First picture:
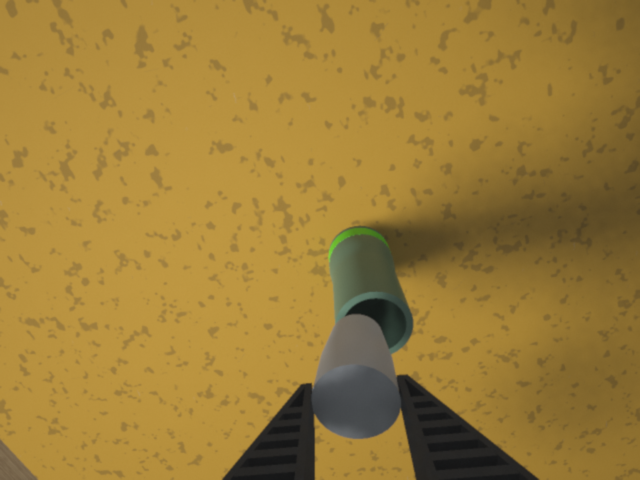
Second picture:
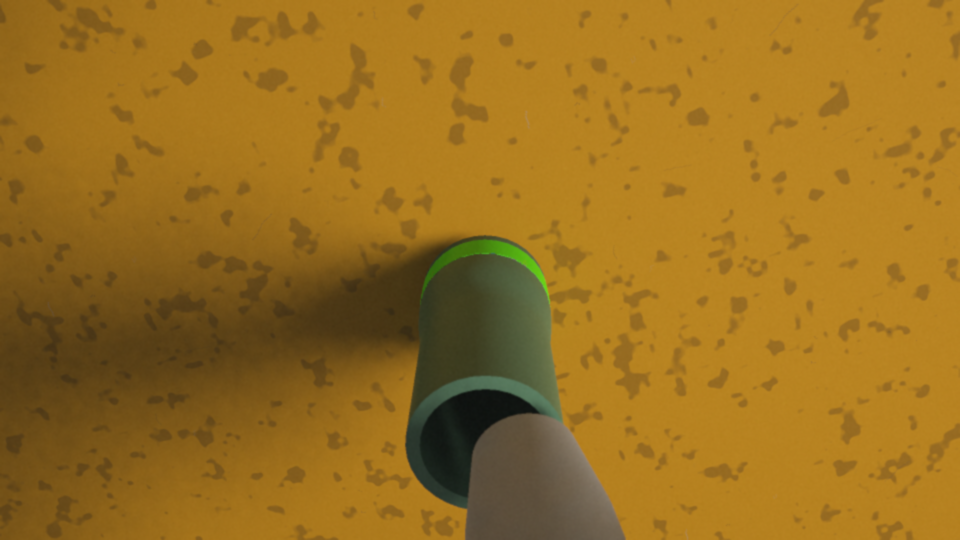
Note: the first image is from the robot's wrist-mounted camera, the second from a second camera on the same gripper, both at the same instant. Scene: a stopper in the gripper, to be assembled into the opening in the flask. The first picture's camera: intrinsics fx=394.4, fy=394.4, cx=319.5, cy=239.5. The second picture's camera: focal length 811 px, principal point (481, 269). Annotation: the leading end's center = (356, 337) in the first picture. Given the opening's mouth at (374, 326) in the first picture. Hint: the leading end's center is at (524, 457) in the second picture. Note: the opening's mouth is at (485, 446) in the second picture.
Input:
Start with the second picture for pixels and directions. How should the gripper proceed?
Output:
Swing the stopper's tail end 5° left and 4° toward the camera, pivoting on its leading end. Shift the stopper 8.1 mm left and 1.1 mm away from the camera. Then slide it straight in.
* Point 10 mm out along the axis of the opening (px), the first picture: (377, 340)
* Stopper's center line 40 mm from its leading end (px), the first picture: (355, 402)
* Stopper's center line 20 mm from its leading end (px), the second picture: (540, 528)
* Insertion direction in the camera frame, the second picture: [0.00, -0.38, 0.92]
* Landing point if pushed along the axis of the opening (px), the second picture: (523, 440)
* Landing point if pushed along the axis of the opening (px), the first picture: (355, 329)

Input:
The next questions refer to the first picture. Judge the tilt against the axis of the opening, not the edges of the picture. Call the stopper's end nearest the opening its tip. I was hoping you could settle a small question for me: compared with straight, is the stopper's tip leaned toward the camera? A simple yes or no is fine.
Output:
No

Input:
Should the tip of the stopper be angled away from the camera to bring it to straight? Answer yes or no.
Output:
no
